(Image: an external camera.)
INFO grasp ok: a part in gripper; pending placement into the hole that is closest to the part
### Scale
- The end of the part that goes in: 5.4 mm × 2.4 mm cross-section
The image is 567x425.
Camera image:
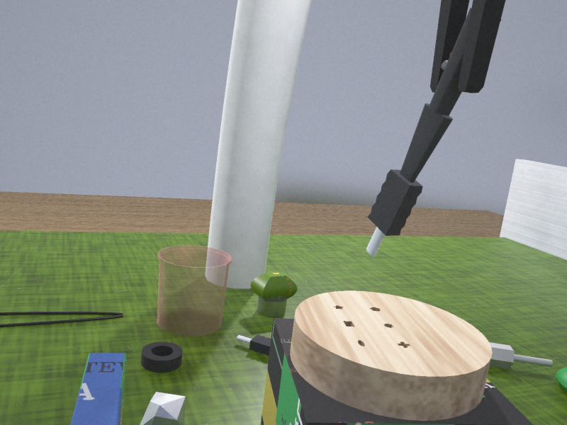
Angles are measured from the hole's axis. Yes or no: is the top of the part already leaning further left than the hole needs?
no
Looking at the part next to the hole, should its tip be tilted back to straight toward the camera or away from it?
Its tip should be tilted back toward the camera.
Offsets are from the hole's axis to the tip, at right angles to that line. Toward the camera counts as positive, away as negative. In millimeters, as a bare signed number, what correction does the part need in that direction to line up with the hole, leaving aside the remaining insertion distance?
-4
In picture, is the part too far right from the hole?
No
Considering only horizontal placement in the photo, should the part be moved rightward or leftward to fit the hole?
It should be moved rightward.
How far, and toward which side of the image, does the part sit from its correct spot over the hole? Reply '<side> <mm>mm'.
left 2mm
